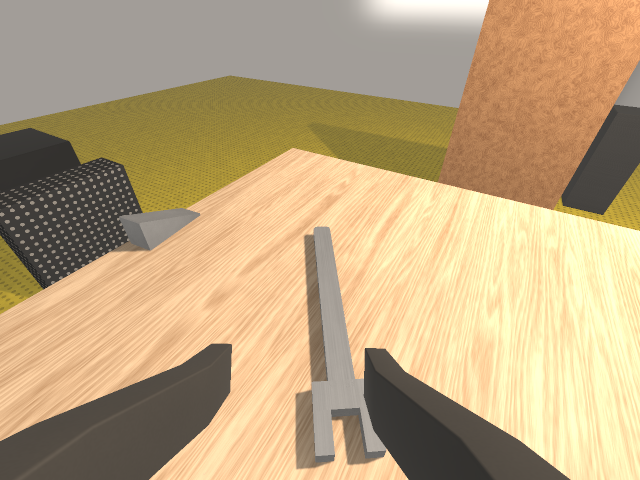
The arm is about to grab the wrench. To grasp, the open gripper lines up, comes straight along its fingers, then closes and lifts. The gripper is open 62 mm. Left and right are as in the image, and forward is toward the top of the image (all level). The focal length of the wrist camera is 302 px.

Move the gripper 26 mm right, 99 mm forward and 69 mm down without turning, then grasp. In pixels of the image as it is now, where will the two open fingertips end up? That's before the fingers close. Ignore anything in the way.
(300, 301) and (372, 303)

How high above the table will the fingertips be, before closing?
14 mm

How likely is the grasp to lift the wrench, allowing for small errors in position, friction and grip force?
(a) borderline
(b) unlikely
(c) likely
c

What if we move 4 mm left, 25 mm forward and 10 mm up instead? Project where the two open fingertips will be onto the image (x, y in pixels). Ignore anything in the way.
(232, 310) and (353, 314)
